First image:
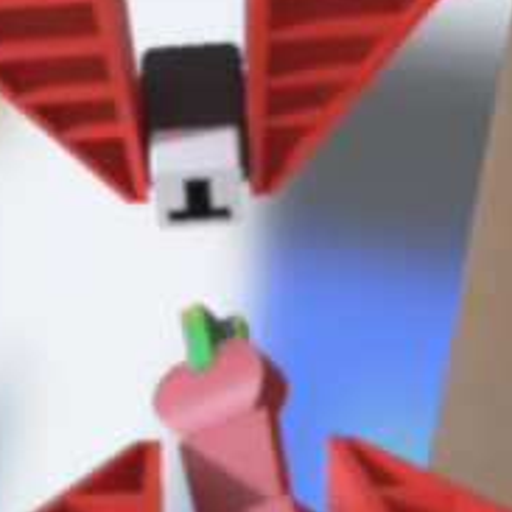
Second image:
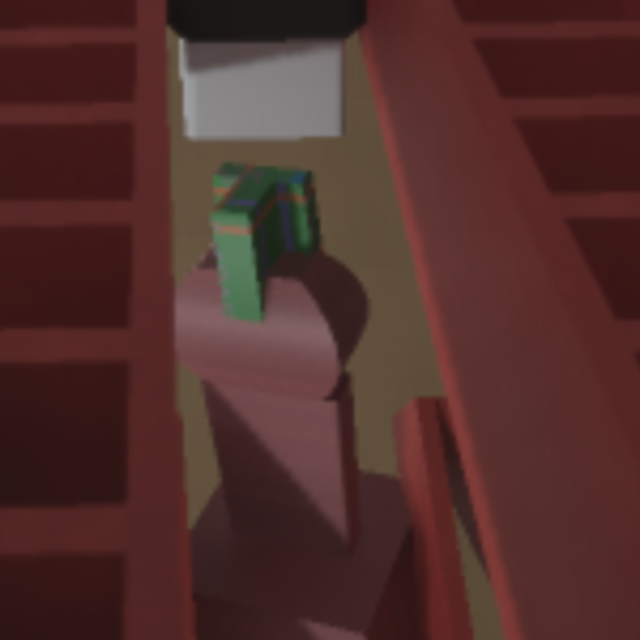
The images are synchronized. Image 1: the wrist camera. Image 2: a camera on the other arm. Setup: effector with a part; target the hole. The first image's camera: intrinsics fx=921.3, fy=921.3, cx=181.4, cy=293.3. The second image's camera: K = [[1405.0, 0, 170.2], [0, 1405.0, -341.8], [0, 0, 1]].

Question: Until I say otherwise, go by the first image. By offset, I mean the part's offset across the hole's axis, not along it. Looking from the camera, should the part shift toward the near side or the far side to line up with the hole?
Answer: Near side
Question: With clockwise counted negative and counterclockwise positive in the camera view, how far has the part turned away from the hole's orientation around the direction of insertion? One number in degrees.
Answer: +26.9°
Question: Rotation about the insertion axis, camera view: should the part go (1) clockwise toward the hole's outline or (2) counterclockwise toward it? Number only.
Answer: 1
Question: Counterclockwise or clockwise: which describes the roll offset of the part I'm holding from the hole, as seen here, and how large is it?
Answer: Counterclockwise, 26.9°.
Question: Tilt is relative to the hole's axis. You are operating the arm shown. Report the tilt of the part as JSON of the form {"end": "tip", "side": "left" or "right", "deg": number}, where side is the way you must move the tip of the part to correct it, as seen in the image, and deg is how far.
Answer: {"end": "tip", "side": "right", "deg": 7.5}
